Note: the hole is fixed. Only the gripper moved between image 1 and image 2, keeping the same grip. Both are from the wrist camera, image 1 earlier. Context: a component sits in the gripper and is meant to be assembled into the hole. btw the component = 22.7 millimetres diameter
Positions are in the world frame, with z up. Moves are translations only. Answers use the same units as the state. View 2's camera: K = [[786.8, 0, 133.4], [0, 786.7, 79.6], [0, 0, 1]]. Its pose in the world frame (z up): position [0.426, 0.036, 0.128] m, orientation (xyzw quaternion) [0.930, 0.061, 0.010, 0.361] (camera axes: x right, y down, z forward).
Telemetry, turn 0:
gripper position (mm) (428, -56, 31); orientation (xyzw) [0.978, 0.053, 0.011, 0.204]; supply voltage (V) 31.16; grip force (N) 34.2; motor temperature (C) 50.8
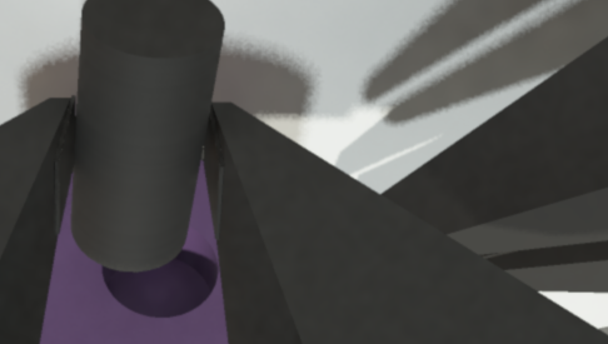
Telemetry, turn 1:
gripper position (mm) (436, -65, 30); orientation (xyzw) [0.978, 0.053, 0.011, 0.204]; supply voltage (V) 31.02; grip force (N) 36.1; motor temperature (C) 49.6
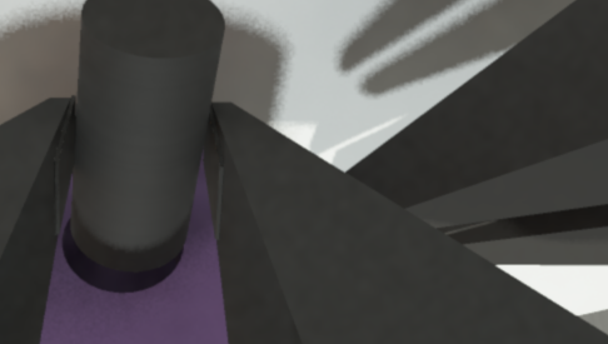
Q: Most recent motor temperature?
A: 49.6 C
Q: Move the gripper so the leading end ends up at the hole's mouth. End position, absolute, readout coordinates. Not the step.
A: (435, -67, 32)
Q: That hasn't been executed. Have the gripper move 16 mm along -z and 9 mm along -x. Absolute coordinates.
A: (427, -65, 14)
